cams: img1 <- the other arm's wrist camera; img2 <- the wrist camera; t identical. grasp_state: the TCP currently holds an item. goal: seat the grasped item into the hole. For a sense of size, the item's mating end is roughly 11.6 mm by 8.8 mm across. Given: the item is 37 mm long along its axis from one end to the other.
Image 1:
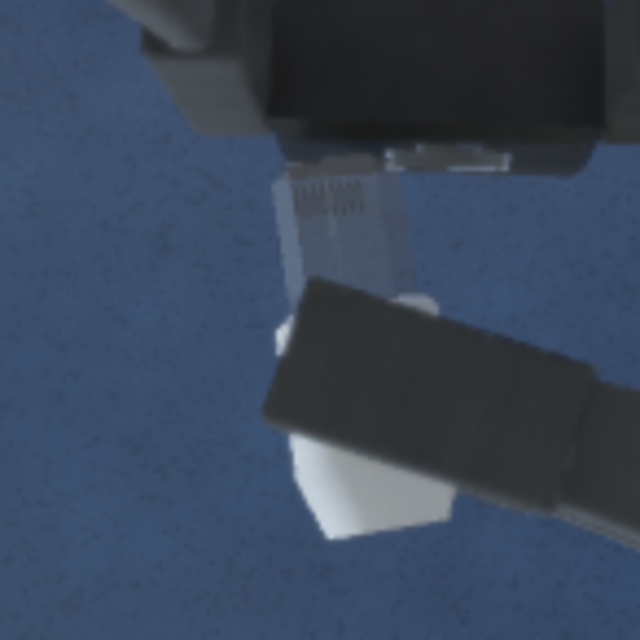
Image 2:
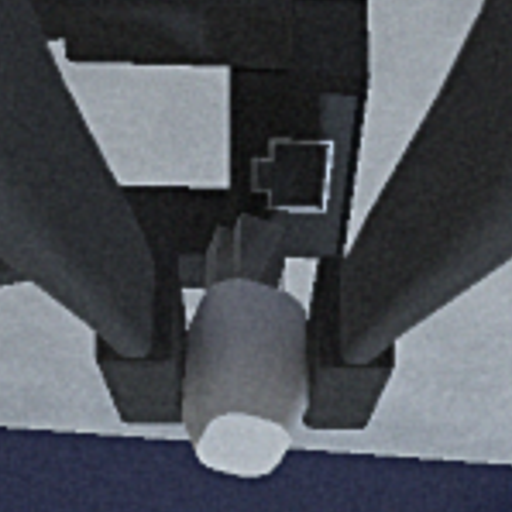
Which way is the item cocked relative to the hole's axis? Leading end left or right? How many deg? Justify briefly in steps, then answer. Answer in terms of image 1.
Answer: Leading end at (333, 169)
30 mm back along its center line: (377, 460)
If it were straight, that would be at (322, 464)
The difference has a component of 54.9 px right
At about 10.13 px/mm, that's 54.9 / 10.13 = 5.4 mm
Its rear end leans asin(5.4 / 30) = 10° that way, so its leading end points left
Answer: 10° left
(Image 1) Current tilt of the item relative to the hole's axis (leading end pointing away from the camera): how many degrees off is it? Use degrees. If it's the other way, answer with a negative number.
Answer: +1
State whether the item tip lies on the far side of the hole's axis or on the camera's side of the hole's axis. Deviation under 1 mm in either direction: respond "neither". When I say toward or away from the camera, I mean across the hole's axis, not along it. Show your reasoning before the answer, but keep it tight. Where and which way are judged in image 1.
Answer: Image 1: leading end at (333, 169), hole at (448, 160)
Image 2: leading end at (248, 249), hole at (299, 176)
Let g be the gap along the axis, d the offset away from image 1's camera, and s the offset to the right in image 1
s ≈ -12.0 mm
In image 1 it looks 1.2 mm out along the axis: 0.97 g + 0.24 d + 0.01 s = 1.2
In image 2 it looks -7.2 mm across the axis (right is positive): 1.0 d + 0.09 s = -7.2
Solving: g = 2.9 mm, d = -6.1 mm
Answer: camera's side
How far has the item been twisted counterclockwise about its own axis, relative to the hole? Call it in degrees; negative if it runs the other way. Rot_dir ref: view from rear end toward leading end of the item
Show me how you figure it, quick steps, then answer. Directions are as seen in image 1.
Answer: Across its leading end, its midline runs from (279, 172) to (386, 165)
Matched to the hole, that would run from (277, 178) to (389, 160)
So it's rolled about 20° clockwise
Answer: -20
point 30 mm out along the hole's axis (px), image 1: (442, 440)
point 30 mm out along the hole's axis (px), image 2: (299, 363)
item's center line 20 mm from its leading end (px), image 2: (245, 349)
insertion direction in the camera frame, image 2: [0.01, -0.90, 0.44]
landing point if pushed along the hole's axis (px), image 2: (249, 233)
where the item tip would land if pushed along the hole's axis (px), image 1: (334, 142)
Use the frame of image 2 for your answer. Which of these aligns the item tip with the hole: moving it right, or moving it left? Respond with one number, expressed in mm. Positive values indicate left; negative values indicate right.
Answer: -6.9
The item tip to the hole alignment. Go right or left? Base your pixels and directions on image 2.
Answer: right
